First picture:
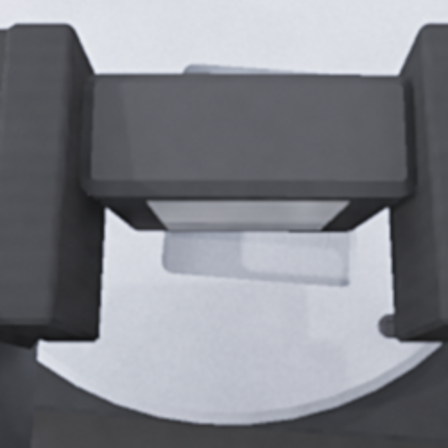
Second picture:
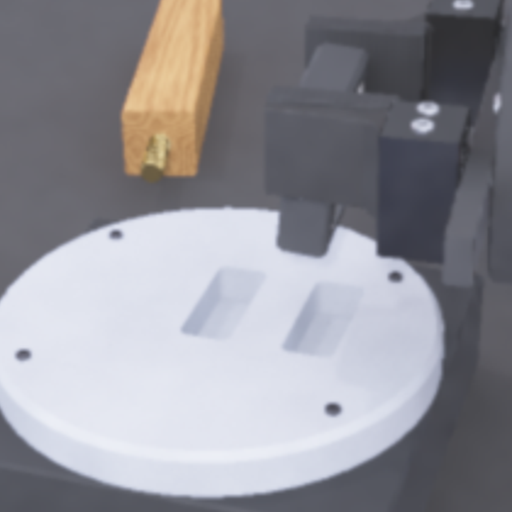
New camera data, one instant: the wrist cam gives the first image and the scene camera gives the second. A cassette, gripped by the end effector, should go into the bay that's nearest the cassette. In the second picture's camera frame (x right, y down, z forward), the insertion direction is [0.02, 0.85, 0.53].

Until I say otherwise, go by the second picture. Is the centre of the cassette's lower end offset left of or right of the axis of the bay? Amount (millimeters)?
left, 2.9 mm
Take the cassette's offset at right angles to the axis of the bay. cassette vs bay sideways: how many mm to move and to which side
2.9 mm, right
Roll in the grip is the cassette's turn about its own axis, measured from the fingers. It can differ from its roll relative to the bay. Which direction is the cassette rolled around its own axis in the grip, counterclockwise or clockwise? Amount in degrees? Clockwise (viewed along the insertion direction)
0°
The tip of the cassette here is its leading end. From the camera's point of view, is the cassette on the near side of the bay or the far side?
The near side.
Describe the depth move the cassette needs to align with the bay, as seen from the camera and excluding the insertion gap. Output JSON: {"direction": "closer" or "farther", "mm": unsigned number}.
{"direction": "farther", "mm": 2.2}
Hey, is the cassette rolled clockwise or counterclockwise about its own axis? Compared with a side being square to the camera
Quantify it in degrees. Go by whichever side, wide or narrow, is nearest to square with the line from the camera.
clockwise, 8°
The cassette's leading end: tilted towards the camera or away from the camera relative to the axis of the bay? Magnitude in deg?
0°
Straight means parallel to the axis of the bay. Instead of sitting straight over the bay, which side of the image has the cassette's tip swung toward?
Left
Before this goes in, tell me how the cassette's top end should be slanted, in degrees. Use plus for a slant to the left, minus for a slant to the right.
+6°
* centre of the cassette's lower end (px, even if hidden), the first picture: (243, 190)
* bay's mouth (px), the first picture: (259, 242)
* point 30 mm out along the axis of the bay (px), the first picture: (262, 203)
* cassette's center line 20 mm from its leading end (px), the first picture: (245, 166)
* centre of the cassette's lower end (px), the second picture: (312, 224)
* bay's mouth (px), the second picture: (324, 317)
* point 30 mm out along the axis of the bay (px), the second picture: (325, 214)
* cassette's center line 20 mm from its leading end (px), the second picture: (322, 151)
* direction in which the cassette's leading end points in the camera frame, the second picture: [-0.08, 0.84, 0.54]
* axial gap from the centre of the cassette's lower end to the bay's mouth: 28.3 mm
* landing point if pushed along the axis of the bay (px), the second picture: (312, 322)
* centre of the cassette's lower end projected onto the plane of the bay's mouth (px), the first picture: (244, 228)
